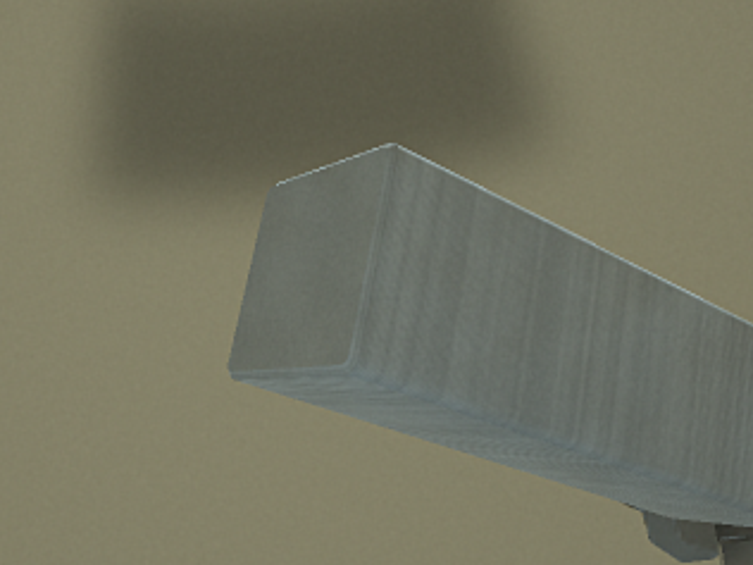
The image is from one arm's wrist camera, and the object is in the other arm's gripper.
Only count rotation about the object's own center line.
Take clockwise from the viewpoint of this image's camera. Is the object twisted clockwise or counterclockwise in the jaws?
Clockwise
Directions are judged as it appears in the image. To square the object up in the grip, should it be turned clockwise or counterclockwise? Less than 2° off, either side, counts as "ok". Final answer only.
Counterclockwise
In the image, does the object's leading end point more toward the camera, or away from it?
Toward
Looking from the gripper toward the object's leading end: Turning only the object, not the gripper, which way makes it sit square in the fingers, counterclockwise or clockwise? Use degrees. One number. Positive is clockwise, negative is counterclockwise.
+16
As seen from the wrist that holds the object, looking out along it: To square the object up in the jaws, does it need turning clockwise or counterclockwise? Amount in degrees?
Clockwise, 16°
